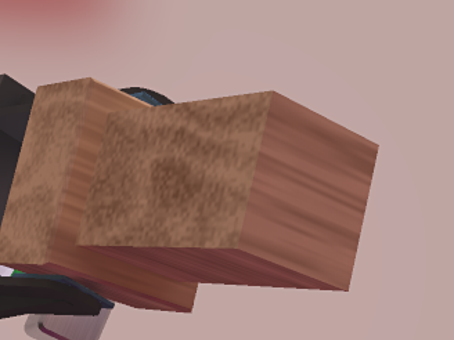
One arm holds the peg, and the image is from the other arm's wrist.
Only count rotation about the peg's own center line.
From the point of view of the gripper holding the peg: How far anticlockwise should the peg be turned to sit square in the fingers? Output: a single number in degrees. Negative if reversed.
11
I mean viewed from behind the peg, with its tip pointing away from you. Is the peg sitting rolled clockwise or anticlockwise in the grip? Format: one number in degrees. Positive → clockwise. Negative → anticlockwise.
11
